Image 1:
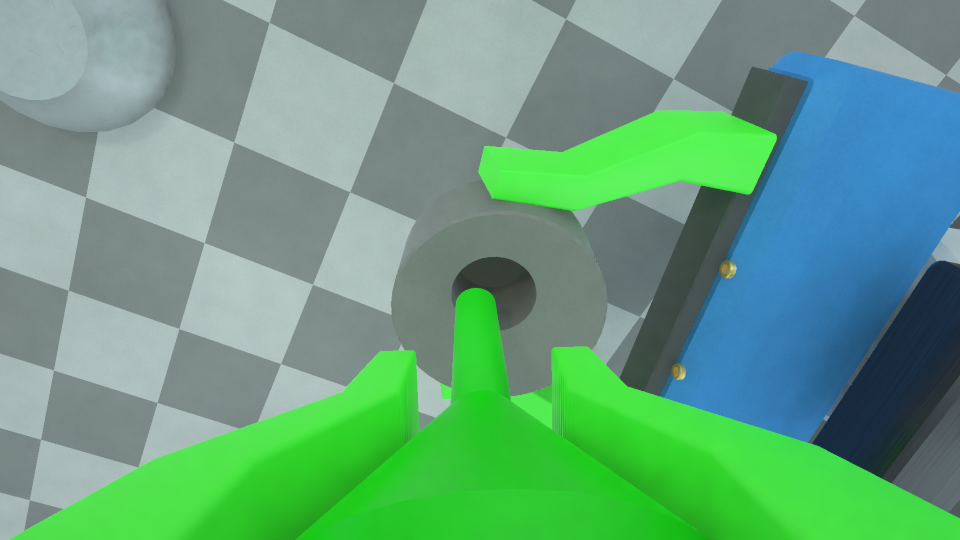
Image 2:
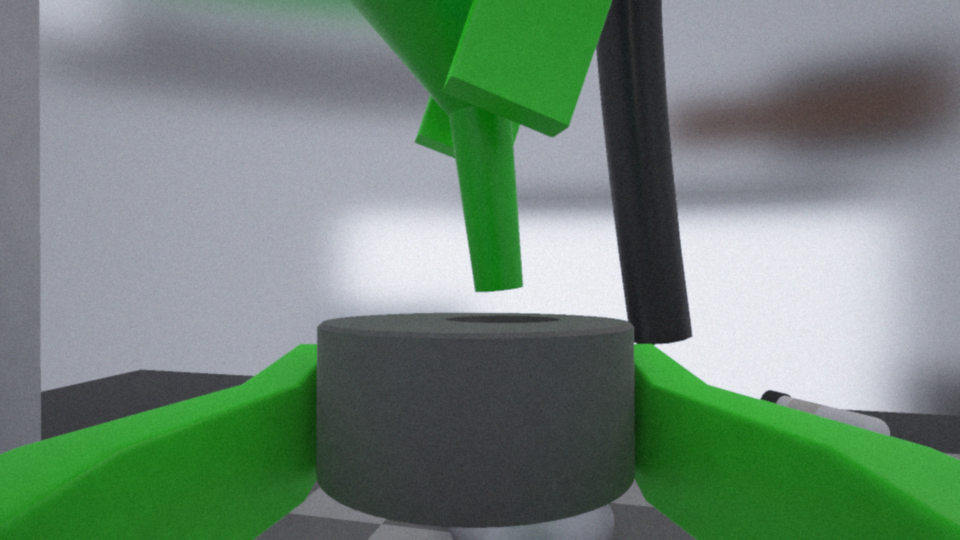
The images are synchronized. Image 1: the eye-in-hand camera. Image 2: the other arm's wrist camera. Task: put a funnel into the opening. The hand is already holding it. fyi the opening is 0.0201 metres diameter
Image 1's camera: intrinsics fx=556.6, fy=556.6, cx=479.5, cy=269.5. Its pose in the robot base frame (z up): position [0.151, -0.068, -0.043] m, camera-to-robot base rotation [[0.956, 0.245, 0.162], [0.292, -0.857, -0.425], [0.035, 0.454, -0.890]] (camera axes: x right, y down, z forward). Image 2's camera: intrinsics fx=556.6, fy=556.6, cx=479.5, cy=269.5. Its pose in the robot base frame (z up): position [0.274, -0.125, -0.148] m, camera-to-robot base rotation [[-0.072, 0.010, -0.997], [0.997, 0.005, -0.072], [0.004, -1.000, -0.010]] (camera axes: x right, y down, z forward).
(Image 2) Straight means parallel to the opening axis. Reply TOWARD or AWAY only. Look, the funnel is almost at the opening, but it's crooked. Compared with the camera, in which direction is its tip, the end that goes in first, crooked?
AWAY
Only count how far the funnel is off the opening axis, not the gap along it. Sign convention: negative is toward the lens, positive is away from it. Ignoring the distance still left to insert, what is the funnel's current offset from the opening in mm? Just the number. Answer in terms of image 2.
4.2
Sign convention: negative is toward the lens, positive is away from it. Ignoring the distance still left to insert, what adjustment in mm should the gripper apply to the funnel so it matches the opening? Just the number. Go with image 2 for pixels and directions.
-4.2
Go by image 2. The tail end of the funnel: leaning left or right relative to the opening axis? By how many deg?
6.2 deg left
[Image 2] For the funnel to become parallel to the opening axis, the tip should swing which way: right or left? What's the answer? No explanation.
left
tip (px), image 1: (475, 304)
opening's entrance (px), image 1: (493, 295)
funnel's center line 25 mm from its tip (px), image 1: (479, 384)
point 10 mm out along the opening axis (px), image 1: (494, 317)
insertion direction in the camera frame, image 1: [0.00, -0.45, 0.89]
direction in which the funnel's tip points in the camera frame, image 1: [-0.04, -0.56, 0.83]
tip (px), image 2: (499, 289)
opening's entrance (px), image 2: (502, 319)
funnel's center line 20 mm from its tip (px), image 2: (487, 179)
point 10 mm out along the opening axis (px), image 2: (502, 261)
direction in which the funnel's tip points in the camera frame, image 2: [0.11, 0.99, 0.04]
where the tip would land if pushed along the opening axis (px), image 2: (499, 317)
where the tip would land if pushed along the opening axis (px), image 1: (475, 293)
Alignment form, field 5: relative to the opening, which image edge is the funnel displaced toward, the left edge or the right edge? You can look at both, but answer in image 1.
Left edge
